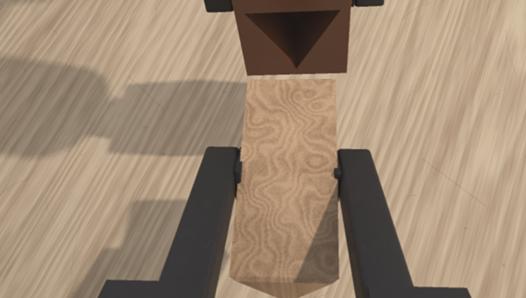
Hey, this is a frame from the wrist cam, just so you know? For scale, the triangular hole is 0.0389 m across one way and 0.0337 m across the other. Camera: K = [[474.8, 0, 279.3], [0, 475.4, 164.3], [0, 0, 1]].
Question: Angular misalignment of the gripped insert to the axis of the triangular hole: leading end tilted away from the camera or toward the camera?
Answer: Toward
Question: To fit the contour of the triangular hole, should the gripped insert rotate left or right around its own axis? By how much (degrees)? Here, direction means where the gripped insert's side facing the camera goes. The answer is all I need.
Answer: Left, 1°
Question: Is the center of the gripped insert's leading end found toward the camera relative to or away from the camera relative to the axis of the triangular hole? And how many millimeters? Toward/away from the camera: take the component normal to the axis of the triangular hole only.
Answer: Away, 4.3 mm
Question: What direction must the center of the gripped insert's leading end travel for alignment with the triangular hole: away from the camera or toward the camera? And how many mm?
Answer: Toward, 4.3 mm
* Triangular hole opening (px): (293, 32)
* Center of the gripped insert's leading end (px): (292, 93)
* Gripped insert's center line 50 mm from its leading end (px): (288, 208)
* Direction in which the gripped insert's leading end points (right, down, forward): [0.04, -0.87, 0.49]
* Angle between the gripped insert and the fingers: 33°
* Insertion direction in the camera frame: [0.03, -0.86, 0.51]
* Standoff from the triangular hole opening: 28.8 mm
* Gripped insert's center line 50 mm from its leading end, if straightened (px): (289, 207)
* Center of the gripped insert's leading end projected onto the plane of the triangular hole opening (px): (294, 40)
